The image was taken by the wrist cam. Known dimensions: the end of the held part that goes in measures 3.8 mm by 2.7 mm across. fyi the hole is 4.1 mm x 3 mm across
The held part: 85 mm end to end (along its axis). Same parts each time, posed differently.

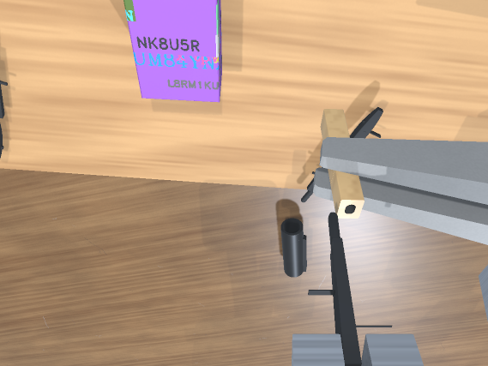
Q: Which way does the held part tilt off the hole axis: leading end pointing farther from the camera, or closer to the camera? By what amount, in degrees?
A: farther, 4°
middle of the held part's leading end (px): (332, 215)
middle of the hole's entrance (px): (350, 209)
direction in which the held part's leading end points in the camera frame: [0.00, -0.76, 0.64]

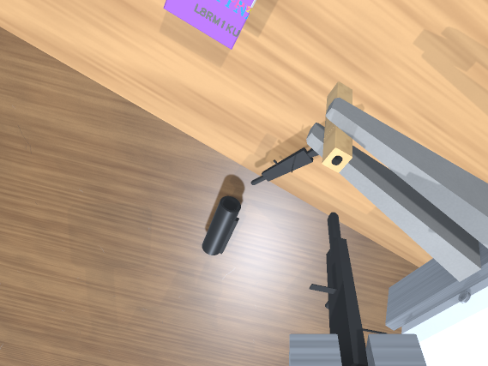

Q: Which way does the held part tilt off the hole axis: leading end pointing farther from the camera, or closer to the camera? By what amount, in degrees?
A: closer, 1°

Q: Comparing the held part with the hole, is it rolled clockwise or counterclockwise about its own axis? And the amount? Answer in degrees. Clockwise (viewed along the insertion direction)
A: counterclockwise, 10°
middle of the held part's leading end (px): (332, 215)
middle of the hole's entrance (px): (337, 160)
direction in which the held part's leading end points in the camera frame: [0.00, -0.76, 0.64]

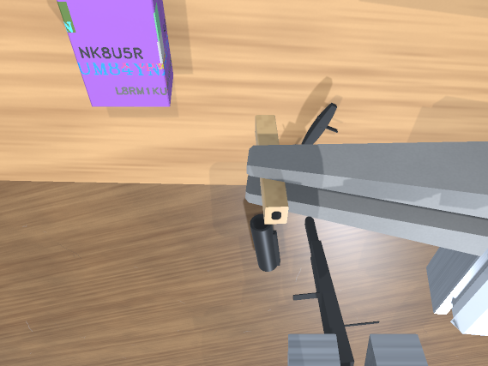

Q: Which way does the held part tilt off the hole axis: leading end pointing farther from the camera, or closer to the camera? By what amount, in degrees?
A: farther, 7°
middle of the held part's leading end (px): (308, 219)
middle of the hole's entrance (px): (276, 215)
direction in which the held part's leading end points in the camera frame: [-0.11, -0.74, 0.67]

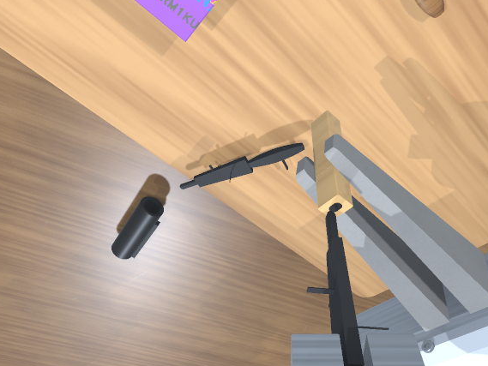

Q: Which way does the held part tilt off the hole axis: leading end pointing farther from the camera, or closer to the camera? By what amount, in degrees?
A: closer, 1°

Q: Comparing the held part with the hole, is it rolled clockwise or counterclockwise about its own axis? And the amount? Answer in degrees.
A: counterclockwise, 34°
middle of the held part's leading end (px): (330, 213)
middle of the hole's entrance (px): (335, 207)
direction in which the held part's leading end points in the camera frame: [-0.01, -0.77, 0.64]

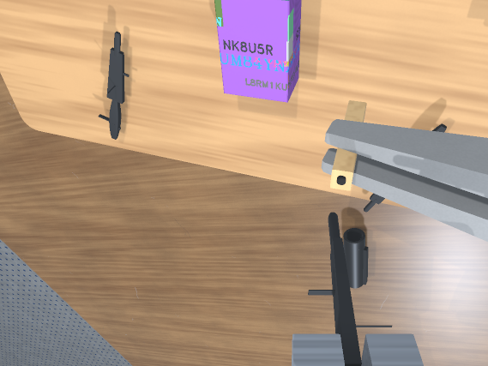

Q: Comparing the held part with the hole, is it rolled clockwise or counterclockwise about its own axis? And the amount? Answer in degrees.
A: 0°
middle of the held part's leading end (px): (332, 215)
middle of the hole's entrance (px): (341, 180)
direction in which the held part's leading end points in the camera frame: [0.00, -0.76, 0.64]

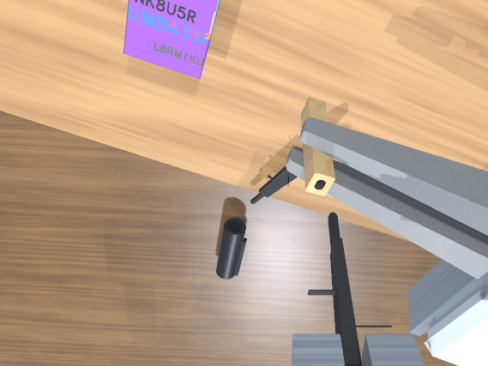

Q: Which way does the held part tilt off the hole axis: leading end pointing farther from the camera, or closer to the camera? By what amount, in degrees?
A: 0°

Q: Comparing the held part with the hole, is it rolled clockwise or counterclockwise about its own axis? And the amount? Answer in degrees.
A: counterclockwise, 20°
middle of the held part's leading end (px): (332, 215)
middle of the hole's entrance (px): (320, 184)
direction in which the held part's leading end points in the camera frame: [0.00, -0.76, 0.65]

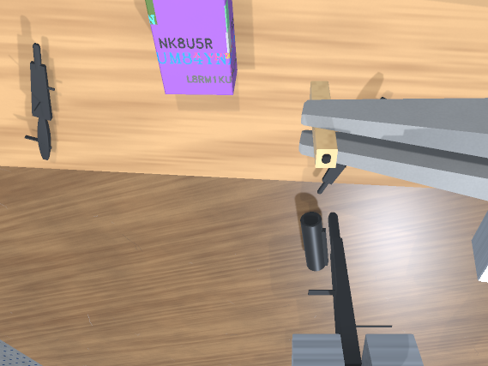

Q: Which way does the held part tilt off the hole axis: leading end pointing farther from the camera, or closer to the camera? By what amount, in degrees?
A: 0°

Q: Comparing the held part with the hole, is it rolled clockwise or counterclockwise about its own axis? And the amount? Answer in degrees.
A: 0°
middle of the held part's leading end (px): (332, 215)
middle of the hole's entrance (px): (326, 158)
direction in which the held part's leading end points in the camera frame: [0.00, -0.76, 0.64]

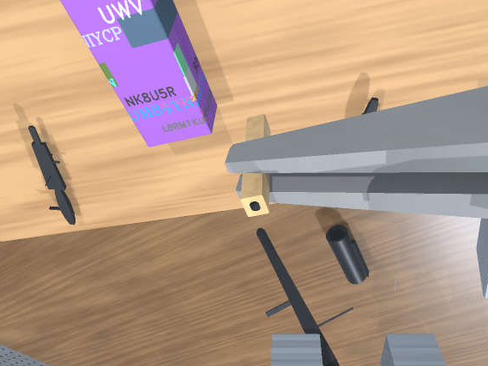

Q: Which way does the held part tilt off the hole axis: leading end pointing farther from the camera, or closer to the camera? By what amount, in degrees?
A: farther, 6°

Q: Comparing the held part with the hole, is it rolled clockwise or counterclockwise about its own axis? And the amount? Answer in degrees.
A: counterclockwise, 2°
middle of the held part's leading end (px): (260, 231)
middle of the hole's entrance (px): (255, 206)
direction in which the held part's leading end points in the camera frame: [-0.36, -0.66, 0.66]
